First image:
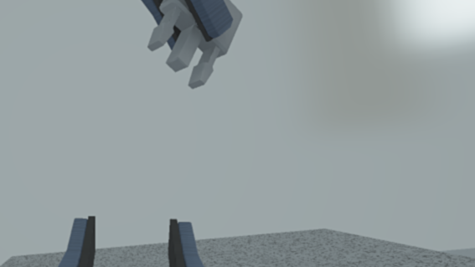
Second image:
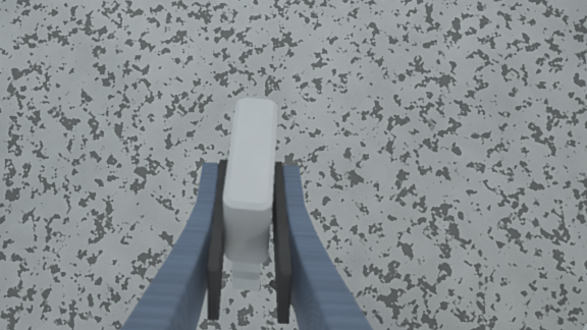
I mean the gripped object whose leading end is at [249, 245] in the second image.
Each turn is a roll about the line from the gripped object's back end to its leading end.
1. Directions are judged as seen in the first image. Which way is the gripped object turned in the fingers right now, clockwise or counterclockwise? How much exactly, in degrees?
counterclockwise, 3.6 degrees
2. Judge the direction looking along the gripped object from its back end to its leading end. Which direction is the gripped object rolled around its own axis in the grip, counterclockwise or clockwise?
clockwise
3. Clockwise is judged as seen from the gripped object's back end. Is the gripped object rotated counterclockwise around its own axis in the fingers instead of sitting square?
no
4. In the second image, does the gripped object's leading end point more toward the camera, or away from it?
away
